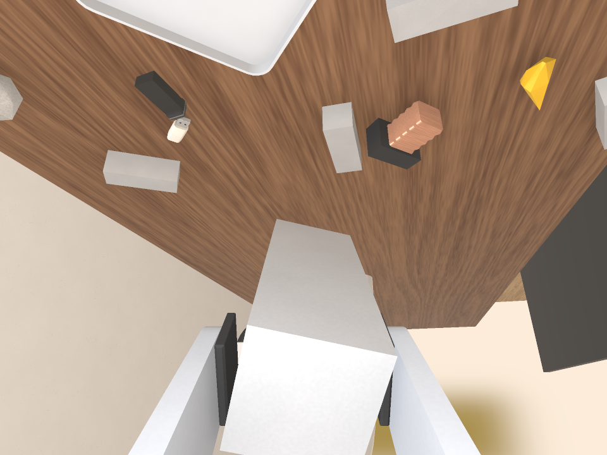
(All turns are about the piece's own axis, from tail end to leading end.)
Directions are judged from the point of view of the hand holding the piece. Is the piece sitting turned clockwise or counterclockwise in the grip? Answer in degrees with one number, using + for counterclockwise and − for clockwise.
-13
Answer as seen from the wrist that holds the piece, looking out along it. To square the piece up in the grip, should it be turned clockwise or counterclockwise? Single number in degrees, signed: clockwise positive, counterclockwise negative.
-13
